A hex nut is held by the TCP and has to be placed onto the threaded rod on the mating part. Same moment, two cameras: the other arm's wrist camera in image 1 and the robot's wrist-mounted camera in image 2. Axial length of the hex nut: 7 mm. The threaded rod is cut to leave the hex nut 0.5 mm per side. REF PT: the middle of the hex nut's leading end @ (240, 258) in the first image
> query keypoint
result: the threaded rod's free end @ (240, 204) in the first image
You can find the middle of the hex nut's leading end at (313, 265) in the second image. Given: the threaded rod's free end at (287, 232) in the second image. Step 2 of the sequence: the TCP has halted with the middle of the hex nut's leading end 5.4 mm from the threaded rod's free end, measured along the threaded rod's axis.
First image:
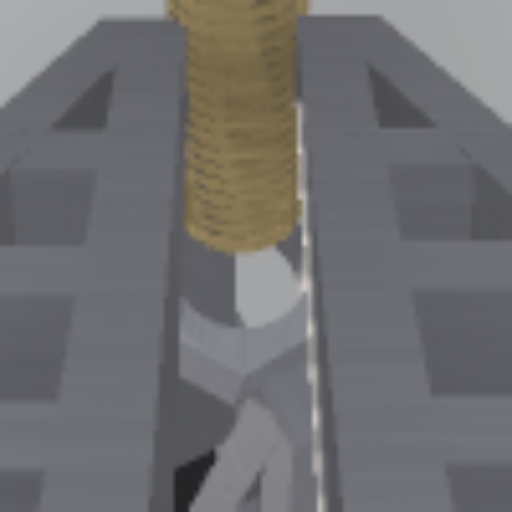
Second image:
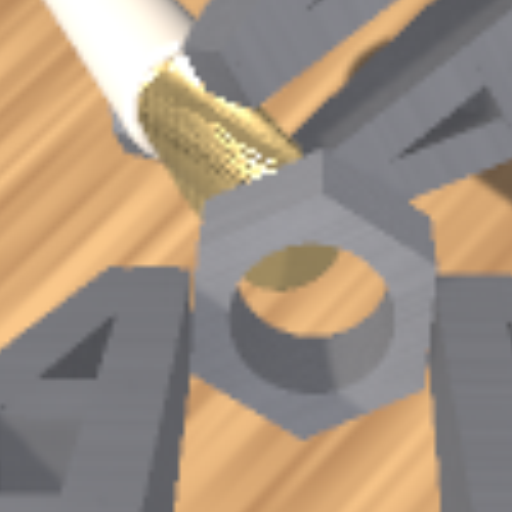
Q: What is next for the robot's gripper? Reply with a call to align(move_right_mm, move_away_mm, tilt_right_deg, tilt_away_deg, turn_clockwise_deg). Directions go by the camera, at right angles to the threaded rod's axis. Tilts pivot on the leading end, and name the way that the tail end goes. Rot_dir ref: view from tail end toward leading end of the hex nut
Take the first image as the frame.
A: align(0.0, 0.0, 5, -16, 0)
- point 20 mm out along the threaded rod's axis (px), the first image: (242, 389)
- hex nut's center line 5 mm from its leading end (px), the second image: (312, 305)
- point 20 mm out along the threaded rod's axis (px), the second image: (396, 373)
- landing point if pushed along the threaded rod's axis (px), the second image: (287, 232)
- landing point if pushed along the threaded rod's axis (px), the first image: (240, 204)
